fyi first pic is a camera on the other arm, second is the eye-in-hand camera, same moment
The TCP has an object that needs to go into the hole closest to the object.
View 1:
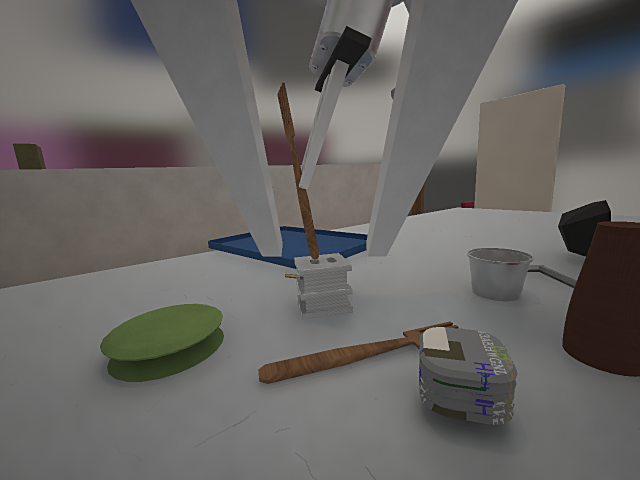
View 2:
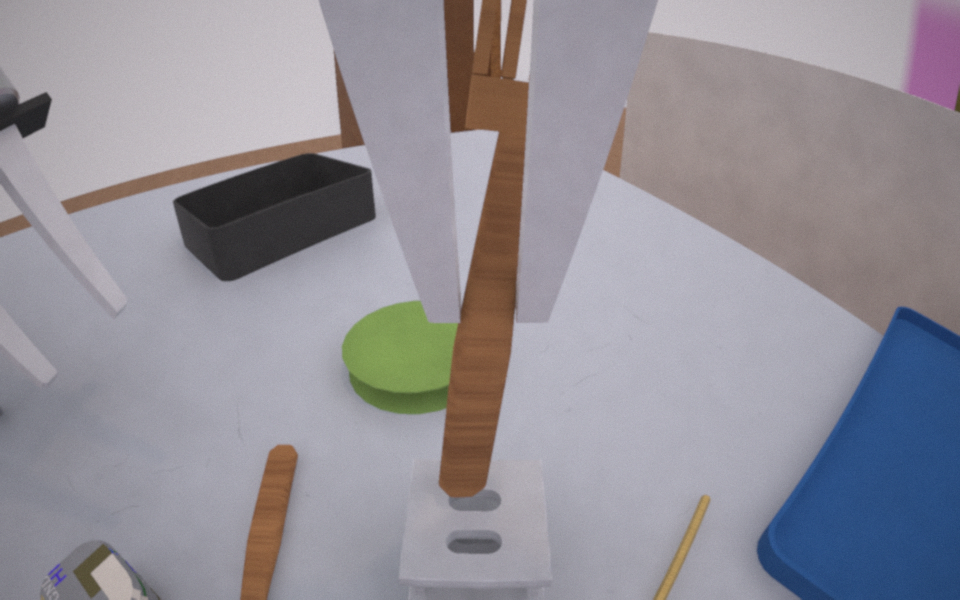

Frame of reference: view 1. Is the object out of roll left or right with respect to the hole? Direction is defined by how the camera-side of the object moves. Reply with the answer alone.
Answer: right
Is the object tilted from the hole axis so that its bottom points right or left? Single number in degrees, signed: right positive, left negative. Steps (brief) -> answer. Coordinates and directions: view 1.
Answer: Bottom at [315, 258]
50 mm back along its center line: [302, 196]
If it were straight, that would be at [311, 195]
The difference has a component of 9.1 px left
At about 1.29 px/mm, that's 9.1 / 1.29 = 7.1 mm
Its tail end leans asin(7.1 / 50) = 8° that way, so its bottom points right
=> 8
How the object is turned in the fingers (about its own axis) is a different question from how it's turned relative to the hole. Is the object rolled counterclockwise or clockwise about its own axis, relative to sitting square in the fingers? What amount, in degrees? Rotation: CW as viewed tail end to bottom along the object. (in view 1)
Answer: counterclockwise, 10°
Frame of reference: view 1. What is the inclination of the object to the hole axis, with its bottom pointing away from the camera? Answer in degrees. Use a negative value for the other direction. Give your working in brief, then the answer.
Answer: If it were straight, the object would be seen about 75° from end-on
It's seen about 81° from end-on
Its tail end leans 81 - 75 = 6° away from the camera, so its bottom points toward the camera
=> -6
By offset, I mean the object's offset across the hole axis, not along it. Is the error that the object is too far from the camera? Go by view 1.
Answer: No
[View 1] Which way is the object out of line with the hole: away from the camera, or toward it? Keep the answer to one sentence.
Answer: It is out of line toward the camera.
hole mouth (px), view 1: [314, 261]
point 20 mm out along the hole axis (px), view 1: [313, 237]
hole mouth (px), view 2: [474, 500]
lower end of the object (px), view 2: [461, 492]
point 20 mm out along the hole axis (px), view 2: [473, 456]
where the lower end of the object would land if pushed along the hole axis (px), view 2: [461, 499]
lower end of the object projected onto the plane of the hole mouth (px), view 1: [315, 262]
